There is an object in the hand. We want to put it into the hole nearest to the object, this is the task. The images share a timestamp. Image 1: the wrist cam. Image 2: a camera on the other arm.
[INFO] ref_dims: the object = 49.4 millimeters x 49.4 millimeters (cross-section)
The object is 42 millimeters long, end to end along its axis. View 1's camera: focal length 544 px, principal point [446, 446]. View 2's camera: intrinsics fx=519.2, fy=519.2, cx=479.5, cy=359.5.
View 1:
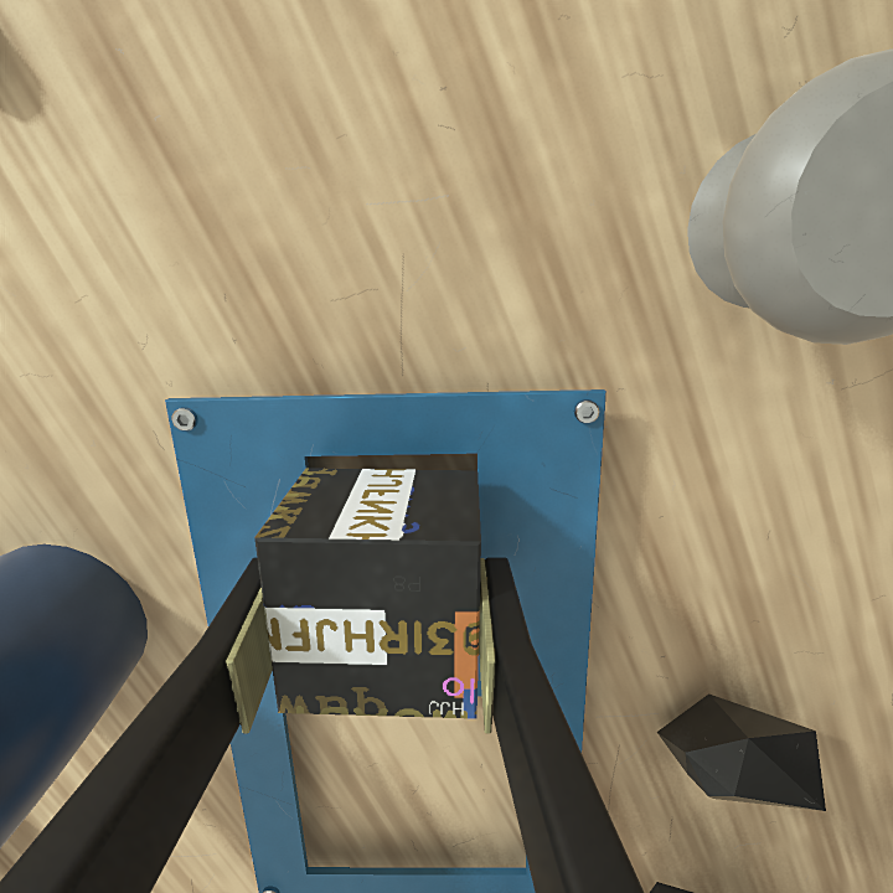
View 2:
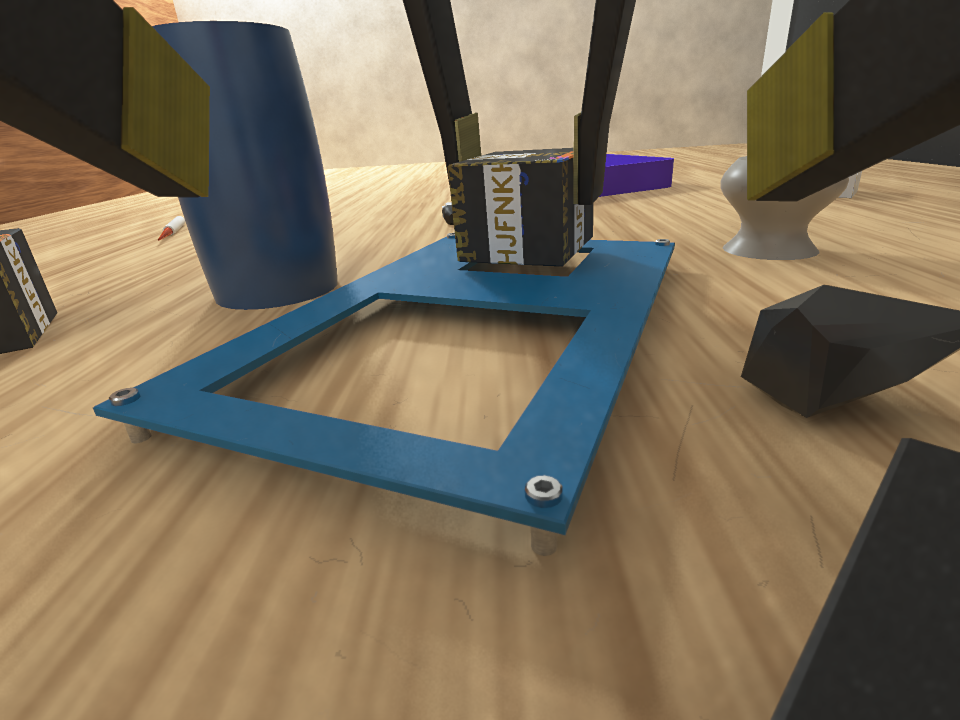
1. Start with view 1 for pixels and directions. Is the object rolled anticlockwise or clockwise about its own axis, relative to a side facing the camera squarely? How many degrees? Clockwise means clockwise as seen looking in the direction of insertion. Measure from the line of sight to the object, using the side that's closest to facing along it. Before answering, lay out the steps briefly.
Across its leading end, its midline runs from [315, 542] to [473, 545]
Square to the camera, that would run from [316, 525] to [471, 562]
So it's rolled about 14° anticlockwise
Answer: 14° anticlockwise

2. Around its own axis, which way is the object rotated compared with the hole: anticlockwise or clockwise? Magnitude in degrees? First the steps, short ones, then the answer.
Across its leading end, its midline runs from [315, 542] to [473, 545]
Matched to the hole, that would run from [315, 544] to [473, 543]
So it's rolled about 1° clockwise
Answer: 1° clockwise

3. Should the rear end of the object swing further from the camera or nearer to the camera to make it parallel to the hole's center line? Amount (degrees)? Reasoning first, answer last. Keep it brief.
Leading end at [394, 544]
30 mm back along its center line: [379, 604]
If it were straight, that would be at [381, 602]
The difference has a component of 3.1 px further from the camera
At about 3.42 px/mm, that's 3.1 / 3.42 = 0.9 mm
Its rear end leans asin(0.9 / 30) = 2° that way, so its leading end points nearer to the camera
Answer: 2° nearer

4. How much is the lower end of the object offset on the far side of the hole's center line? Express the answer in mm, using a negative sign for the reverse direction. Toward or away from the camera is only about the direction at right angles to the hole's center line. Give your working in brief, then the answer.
View 1: leading end at [394, 544], hole at [395, 533]
View 2: leading end at [528, 249], hole at [528, 258]
Let g be the gap along the axis, d the offset away from view 1's camera, and s the offset to the right in view 1
s ≈ 0.5 mm
In view 1 it looks 3.3 mm out along the axis: 0.47 g + 0.88 d = 3.3
In view 2 it looks 4.1 mm out along the axis: 0.97 g - 0.21 d - 0.14 s = 4.1
Solving: g = 4.6 mm, d = 1.3 mm
Answer: 1.3
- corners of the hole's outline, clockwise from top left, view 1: [304, 456], [477, 453], [478, 603], [321, 605]
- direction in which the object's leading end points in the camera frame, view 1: [0.04, -0.34, 0.94]
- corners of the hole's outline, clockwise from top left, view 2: [457, 270], [498, 244], [594, 247], [567, 276]
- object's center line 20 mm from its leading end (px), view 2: [526, 206]
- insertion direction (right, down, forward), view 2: [0.06, 0.90, 0.43]
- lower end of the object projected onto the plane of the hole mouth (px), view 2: [528, 259]
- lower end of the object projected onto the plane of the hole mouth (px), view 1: [396, 537]

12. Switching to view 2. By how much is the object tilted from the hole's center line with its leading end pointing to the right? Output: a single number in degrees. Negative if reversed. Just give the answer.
1
